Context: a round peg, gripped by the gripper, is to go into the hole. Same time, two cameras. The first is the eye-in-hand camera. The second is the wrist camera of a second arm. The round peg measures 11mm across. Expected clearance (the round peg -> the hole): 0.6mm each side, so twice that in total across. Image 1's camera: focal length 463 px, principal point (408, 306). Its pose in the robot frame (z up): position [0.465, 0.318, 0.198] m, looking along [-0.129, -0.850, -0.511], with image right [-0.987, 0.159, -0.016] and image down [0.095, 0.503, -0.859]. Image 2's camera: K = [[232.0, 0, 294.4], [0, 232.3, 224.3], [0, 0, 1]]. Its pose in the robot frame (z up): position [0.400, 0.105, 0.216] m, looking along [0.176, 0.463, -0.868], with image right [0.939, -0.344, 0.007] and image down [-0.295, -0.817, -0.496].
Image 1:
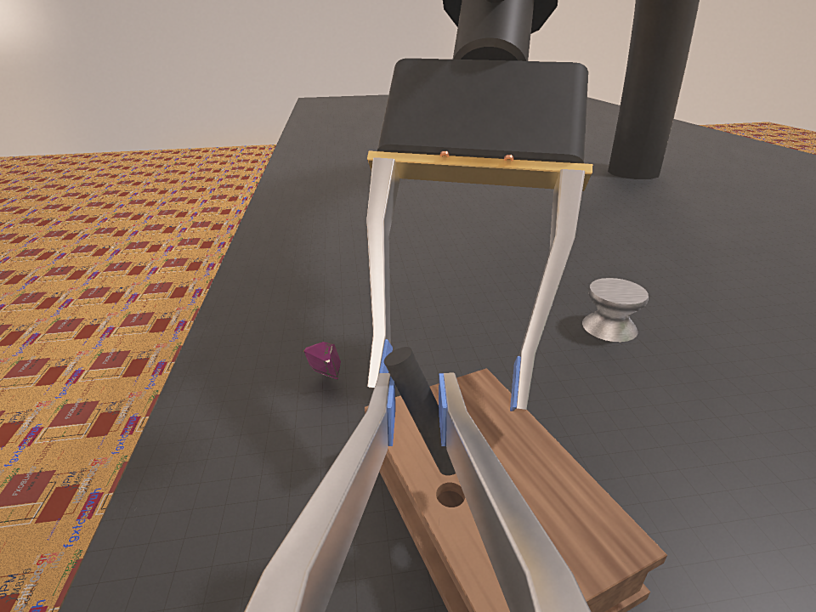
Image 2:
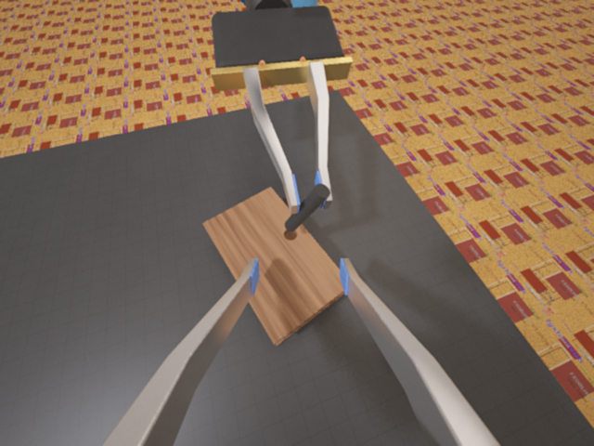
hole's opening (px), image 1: (450, 494)
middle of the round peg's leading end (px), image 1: (451, 464)
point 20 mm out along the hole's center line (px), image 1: (452, 461)
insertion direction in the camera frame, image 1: [0.02, 0.86, 0.51]
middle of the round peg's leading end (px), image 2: (290, 225)
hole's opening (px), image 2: (290, 234)
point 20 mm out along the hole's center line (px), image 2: (290, 223)
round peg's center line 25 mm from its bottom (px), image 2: (303, 211)
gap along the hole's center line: 17.2 mm
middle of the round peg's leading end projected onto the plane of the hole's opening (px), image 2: (290, 235)
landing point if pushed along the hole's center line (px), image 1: (450, 492)
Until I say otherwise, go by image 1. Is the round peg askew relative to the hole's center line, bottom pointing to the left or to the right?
right
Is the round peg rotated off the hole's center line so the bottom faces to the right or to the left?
right
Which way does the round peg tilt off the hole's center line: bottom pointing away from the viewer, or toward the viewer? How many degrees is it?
4° toward
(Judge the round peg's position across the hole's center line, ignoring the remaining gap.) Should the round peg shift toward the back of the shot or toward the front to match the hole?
Toward the front
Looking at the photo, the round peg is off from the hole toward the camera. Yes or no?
No
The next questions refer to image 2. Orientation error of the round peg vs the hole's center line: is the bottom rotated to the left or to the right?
left
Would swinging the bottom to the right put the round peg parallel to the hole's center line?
yes
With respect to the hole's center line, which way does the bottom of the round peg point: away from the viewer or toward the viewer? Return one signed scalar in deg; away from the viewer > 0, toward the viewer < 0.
3
